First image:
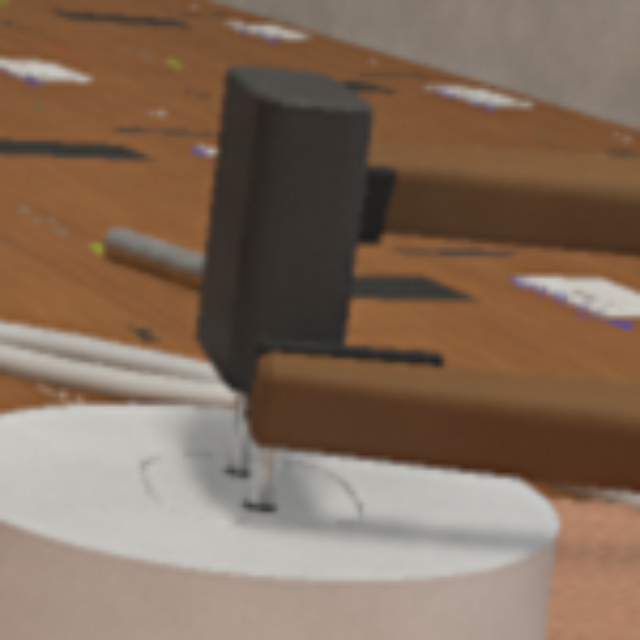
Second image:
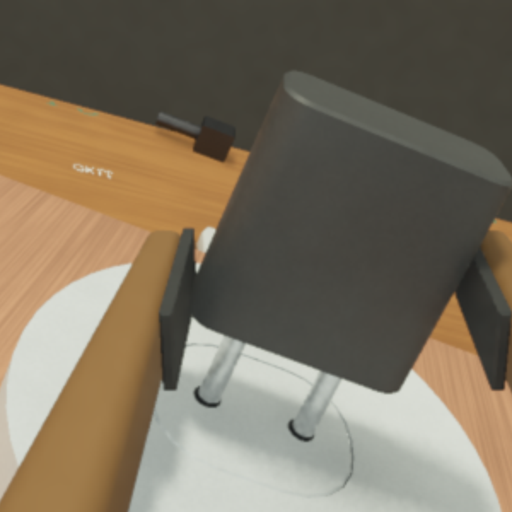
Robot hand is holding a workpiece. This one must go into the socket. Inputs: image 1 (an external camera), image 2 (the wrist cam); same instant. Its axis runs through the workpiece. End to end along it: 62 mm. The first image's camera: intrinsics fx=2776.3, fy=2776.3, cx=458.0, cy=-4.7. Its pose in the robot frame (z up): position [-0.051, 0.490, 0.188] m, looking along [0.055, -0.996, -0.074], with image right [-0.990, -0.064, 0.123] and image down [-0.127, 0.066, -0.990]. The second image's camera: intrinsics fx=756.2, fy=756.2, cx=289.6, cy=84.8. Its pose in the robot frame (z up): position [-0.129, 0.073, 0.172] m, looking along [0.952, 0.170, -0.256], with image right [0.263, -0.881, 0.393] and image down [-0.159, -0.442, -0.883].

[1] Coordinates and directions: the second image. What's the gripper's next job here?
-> It's lined up and straight, so guide it straight in.

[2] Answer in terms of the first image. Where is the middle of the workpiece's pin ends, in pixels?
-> [250, 487]

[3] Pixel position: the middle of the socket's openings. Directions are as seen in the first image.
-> [250, 488]

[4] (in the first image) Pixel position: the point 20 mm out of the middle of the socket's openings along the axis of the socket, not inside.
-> [265, 360]

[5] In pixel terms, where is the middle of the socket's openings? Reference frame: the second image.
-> [254, 413]

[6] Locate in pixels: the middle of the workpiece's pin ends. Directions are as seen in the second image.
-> [255, 413]

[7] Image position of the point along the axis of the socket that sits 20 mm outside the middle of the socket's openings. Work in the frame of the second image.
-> [296, 328]

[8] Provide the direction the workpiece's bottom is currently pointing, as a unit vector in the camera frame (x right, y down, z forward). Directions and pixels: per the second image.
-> [-0.39, 0.88, 0.25]

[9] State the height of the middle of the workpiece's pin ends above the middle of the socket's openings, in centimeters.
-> 0.02 cm

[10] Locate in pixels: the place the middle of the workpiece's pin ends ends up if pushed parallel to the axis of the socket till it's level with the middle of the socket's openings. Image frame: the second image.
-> [255, 413]

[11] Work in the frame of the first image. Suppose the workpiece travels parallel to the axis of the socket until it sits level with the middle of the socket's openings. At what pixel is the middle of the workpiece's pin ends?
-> [250, 488]

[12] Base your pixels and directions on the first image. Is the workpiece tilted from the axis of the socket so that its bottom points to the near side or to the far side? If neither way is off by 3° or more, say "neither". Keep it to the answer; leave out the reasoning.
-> neither

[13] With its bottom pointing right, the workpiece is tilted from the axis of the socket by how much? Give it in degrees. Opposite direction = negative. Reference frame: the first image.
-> 0
